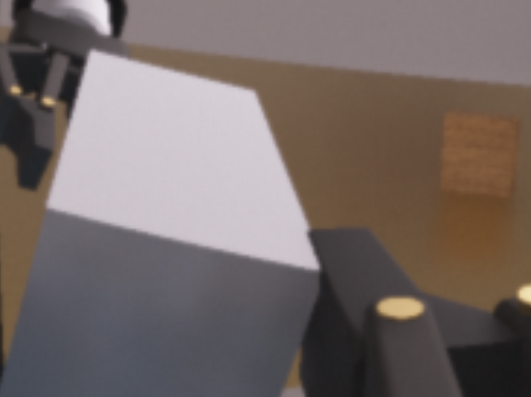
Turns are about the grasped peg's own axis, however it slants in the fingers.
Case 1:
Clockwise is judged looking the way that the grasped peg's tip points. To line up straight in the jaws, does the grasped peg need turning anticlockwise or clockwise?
Anticlockwise
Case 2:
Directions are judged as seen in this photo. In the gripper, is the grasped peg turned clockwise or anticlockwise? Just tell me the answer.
Clockwise
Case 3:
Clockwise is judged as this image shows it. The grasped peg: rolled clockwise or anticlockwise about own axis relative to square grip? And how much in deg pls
15 degrees clockwise
